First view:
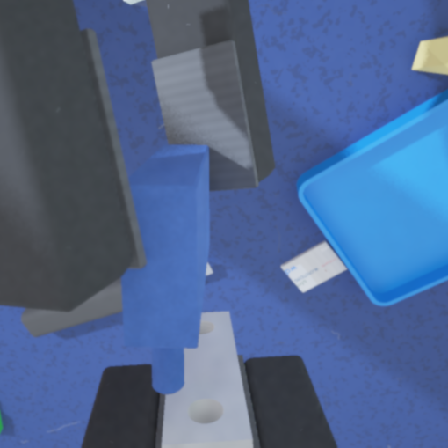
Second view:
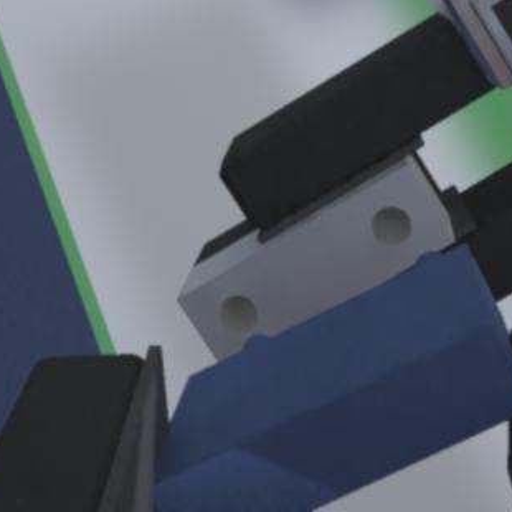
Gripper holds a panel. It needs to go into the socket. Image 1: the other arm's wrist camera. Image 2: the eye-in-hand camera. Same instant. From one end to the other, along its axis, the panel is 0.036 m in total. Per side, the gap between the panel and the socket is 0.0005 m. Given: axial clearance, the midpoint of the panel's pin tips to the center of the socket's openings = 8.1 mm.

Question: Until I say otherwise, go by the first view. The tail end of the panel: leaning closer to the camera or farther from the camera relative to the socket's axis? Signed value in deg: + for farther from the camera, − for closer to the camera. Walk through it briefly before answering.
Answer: If it were straight, the panel would be seen about 60° from end-on
It's seen about 58° from end-on
Its tail end leans 60 - 58 = 2° closer to the camera, so its leading end points farther from the camera
Answer: -2
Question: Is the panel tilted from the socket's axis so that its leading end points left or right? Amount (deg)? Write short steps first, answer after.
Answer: Leading end at (178, 337)
30 mm back along its center line: (175, 192)
If it were straight, that would be at (169, 191)
The difference has a component of 6.2 px right
At about 5.35 px/mm, that's 6.2 / 5.35 = 1.2 mm
Its tail end leans asin(1.2 / 30) = 2° that way, so its leading end points left
Answer: left, 2°
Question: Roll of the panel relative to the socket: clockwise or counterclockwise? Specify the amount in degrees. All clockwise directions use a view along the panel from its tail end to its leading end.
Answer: clockwise, 5°
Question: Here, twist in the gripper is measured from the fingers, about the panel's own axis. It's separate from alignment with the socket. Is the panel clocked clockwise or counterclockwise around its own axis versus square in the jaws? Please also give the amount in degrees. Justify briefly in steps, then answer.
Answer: Across its leading end, its midline runs from (165, 336) to (191, 337)
Square in the fingers, that would run from (167, 333) to (189, 340)
So it's rolled about 25° counterclockwise
Answer: counterclockwise, 25°
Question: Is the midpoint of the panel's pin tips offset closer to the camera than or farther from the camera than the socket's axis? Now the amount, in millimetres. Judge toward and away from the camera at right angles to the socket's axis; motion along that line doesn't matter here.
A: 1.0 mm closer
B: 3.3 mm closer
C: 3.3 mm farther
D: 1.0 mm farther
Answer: B
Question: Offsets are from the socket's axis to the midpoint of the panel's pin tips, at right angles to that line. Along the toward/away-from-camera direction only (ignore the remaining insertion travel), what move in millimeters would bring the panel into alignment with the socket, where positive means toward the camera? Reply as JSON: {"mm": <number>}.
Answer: {"mm": -3.3}
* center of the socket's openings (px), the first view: (203, 362)
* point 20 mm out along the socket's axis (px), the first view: (198, 273)
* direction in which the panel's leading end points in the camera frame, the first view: [0.00, 0.98, 0.22]
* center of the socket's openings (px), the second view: (314, 270)
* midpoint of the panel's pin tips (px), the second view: (345, 308)
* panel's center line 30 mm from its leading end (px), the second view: (339, 417)
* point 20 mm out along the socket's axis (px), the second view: (304, 332)
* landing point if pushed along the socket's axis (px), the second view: (347, 284)
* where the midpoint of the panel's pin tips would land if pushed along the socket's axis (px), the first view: (180, 373)
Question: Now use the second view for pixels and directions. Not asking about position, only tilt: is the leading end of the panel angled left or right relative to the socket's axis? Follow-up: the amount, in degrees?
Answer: 0°
